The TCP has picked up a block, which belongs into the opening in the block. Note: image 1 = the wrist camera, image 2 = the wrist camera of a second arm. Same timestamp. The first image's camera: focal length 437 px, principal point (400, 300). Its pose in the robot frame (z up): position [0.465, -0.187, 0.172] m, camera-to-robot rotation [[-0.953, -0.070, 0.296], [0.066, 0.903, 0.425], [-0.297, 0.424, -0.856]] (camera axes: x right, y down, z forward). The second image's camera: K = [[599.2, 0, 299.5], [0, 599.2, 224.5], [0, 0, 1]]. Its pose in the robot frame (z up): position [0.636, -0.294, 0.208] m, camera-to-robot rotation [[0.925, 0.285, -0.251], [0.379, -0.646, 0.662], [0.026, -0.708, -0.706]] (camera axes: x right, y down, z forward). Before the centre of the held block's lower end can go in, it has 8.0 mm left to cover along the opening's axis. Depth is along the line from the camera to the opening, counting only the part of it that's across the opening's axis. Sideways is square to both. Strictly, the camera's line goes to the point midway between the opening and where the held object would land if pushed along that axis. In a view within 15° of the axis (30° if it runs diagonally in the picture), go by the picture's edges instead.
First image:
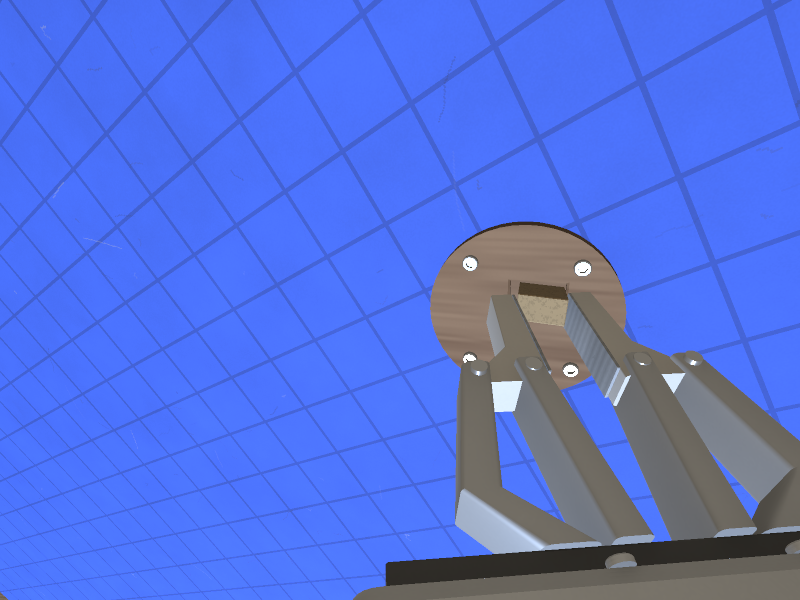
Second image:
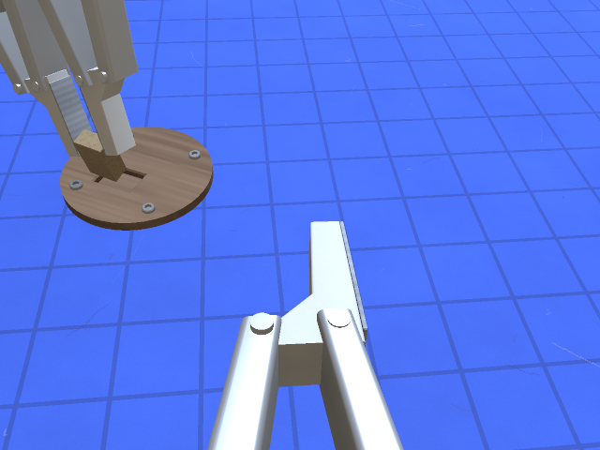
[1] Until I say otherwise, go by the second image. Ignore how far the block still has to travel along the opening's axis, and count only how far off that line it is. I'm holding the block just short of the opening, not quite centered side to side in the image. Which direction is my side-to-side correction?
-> Rightward.
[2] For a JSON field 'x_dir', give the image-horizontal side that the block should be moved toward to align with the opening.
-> right
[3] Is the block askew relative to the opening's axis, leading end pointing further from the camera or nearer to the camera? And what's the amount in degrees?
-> Further, 9°
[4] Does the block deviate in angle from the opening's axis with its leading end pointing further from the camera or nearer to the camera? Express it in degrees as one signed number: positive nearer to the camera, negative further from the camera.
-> -9
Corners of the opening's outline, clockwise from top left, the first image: (510, 281), (567, 284), (563, 317), (508, 313)
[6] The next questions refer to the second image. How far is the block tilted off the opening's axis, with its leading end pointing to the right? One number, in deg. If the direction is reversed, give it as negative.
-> 10
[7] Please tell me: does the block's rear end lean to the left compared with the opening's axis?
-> Yes
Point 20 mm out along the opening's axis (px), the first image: (535, 322)
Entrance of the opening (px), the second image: (119, 177)
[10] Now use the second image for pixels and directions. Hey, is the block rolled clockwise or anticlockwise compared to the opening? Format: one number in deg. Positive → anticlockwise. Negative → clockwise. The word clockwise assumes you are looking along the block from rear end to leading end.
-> -4
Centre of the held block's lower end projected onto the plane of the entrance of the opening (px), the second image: (111, 182)
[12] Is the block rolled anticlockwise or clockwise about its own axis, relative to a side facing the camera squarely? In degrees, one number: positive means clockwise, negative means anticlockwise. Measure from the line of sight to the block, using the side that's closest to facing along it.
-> -33
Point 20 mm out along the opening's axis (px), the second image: (111, 146)
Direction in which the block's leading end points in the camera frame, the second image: [0.08, 0.55, 0.83]
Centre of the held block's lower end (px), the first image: (540, 296)
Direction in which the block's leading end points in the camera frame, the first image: [0.28, -0.21, 0.94]
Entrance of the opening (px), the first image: (536, 299)
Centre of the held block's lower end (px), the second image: (108, 170)
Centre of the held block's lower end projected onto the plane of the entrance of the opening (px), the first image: (540, 287)
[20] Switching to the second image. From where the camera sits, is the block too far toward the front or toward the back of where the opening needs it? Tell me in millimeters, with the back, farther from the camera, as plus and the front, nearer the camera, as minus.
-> -3.0 mm
